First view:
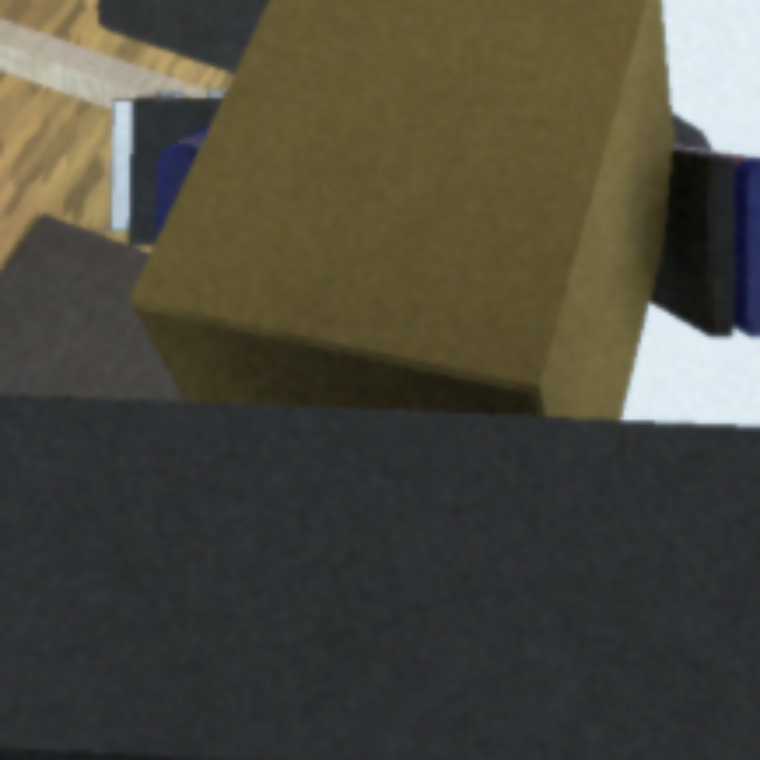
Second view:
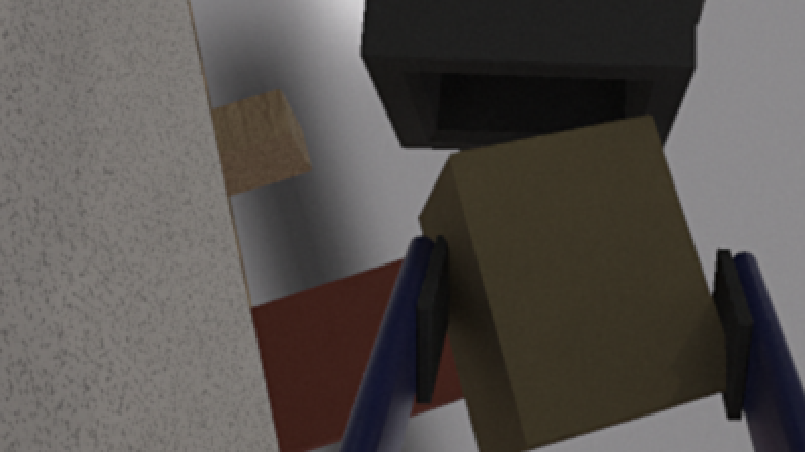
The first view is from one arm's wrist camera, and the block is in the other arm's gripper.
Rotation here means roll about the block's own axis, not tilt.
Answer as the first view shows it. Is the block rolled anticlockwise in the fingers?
Yes
